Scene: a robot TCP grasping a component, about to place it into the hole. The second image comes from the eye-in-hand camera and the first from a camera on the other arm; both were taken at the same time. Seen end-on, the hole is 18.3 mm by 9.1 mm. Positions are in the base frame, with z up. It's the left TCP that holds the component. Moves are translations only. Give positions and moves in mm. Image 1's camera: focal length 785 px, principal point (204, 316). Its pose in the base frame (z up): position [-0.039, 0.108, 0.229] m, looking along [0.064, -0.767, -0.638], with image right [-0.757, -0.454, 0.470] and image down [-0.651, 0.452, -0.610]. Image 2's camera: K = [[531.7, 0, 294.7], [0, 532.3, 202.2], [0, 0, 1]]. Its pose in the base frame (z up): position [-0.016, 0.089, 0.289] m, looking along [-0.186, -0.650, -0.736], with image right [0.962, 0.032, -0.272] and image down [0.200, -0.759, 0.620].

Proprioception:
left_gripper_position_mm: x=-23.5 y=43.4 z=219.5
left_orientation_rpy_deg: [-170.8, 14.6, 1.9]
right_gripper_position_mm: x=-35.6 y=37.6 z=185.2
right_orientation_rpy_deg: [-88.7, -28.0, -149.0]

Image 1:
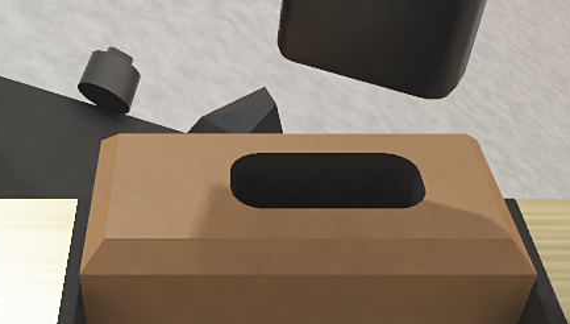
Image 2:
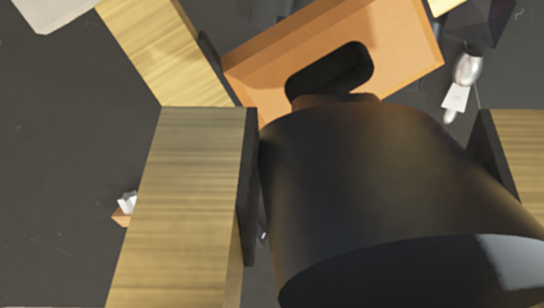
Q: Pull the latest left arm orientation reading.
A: [-170.8, 14.6, 1.9]

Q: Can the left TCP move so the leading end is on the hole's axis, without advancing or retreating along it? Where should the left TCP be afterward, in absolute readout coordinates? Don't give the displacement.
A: x=-22.5 y=46.4 z=218.3

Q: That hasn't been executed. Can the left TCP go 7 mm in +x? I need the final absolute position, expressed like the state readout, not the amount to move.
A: x=-16.5 y=43.4 z=219.5
